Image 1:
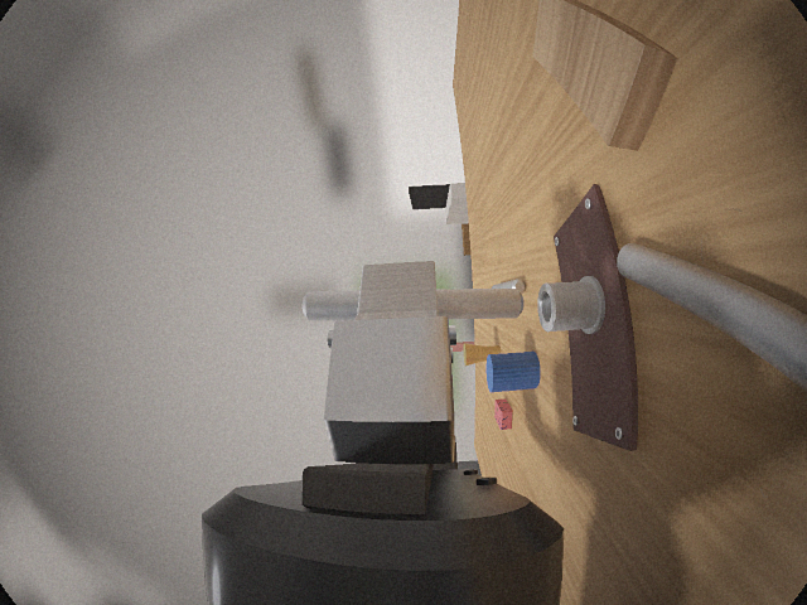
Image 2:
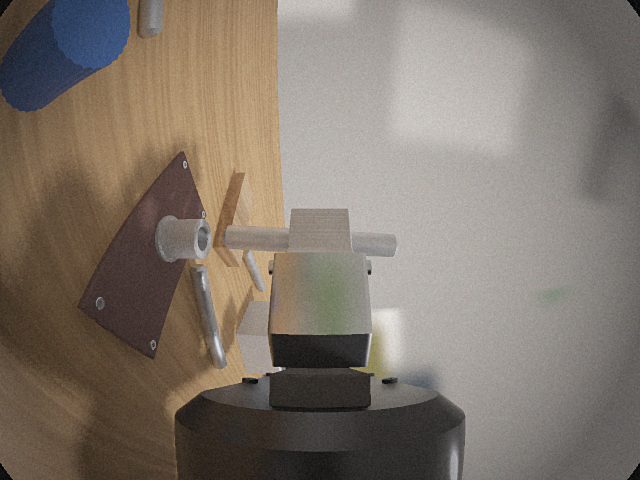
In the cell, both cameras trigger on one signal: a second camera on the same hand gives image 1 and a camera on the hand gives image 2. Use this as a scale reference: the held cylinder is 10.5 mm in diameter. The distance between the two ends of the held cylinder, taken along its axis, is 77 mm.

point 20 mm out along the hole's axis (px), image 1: [493, 310]
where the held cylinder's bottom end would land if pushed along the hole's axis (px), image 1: [545, 302]
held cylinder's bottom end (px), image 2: [224, 236]

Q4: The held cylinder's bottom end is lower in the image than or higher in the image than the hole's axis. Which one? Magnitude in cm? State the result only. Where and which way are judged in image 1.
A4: 0.20 cm higher

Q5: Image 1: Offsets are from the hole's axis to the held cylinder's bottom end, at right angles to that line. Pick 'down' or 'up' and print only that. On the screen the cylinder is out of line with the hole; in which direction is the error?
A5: up
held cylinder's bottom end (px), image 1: [520, 303]
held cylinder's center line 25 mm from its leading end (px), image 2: [280, 239]
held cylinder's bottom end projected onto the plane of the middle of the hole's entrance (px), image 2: [205, 236]
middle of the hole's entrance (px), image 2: [203, 238]
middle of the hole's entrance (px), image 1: [545, 307]

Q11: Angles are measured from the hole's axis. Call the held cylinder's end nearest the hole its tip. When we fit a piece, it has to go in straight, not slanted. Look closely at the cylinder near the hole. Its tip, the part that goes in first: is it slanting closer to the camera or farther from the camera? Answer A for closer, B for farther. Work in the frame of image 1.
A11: B

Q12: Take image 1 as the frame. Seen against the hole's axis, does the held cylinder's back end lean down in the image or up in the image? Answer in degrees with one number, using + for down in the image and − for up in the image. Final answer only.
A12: -1.9

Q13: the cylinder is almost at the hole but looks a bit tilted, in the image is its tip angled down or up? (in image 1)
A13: its tip is angled down.

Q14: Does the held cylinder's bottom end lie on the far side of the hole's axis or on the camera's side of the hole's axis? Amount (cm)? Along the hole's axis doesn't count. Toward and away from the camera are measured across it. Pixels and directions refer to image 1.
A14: 0.03 cm to the camera's side

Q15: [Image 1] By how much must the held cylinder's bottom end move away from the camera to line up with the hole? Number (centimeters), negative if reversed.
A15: 0.03
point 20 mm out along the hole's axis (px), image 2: [245, 238]

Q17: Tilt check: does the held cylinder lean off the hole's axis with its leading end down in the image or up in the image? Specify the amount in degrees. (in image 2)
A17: 3.1 deg up

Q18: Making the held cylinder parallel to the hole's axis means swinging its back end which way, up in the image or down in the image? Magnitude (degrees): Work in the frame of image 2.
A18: 3.1 deg up
